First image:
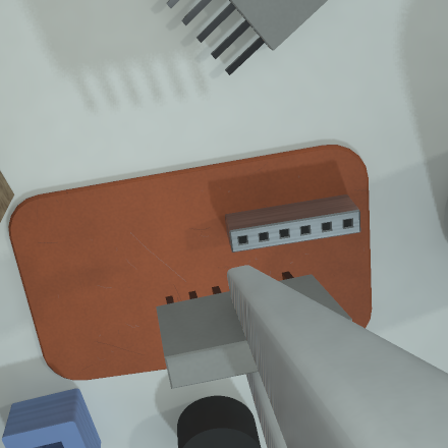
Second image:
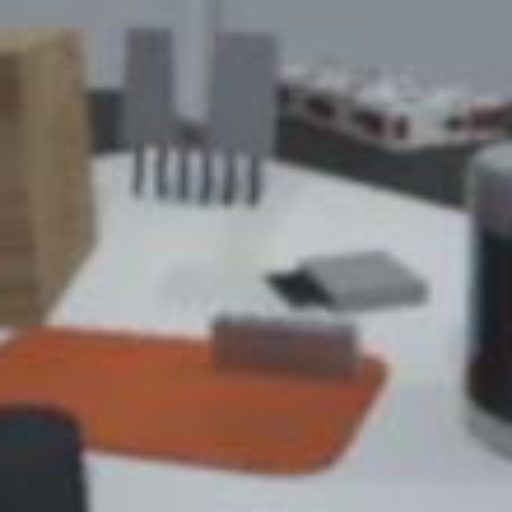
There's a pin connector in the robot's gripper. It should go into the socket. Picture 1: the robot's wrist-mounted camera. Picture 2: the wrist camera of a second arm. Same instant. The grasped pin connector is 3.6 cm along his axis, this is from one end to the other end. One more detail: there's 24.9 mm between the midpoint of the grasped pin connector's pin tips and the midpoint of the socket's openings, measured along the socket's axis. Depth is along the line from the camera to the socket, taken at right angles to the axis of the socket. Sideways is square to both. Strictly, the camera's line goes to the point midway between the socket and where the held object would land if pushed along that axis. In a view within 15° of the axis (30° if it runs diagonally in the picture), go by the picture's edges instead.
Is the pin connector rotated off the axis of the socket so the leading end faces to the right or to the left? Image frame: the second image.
Left
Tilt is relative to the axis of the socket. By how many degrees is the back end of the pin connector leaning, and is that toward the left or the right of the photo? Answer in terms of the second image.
6°, toward the right.
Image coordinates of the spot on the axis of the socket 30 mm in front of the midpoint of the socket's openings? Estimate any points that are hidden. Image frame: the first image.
(322, 287)
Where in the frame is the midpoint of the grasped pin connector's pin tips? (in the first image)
(227, 287)
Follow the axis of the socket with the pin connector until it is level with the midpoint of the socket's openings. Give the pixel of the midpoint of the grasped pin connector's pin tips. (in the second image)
(201, 314)
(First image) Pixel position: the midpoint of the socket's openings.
(295, 232)
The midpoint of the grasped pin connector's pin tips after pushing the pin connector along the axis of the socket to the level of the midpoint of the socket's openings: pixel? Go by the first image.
(216, 242)
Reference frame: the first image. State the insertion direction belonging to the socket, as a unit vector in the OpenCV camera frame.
[0.04, -0.46, 0.88]
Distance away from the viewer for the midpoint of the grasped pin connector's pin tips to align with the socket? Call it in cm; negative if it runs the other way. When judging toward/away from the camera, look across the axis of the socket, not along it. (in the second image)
-0.72
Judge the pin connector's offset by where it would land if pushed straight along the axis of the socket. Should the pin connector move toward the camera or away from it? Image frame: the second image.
toward
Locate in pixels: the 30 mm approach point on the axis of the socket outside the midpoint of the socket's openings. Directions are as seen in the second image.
(279, 181)
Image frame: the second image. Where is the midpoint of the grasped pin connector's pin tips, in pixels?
(193, 201)
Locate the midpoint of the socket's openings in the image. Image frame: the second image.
(284, 321)
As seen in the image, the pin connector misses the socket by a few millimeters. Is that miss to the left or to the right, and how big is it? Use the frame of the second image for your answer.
To the left, 17.6 mm
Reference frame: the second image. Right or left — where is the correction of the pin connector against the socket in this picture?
Right
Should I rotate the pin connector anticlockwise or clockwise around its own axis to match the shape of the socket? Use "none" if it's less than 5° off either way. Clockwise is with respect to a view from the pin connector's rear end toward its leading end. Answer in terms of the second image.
none
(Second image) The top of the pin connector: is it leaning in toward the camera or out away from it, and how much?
Out away from the camera, 6 degrees
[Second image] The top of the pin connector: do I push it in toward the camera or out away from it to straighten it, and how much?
In toward the camera, 6 degrees
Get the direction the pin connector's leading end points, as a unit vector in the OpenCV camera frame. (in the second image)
[-0.04, 0.97, 0.25]
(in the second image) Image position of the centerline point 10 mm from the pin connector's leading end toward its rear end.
(196, 154)
